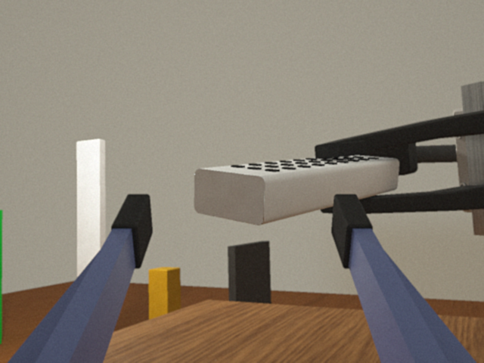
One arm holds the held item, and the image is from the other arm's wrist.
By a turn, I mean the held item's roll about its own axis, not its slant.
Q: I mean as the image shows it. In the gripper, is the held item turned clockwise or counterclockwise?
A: clockwise
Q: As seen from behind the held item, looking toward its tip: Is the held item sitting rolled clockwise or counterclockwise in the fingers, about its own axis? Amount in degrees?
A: 10 degrees counterclockwise
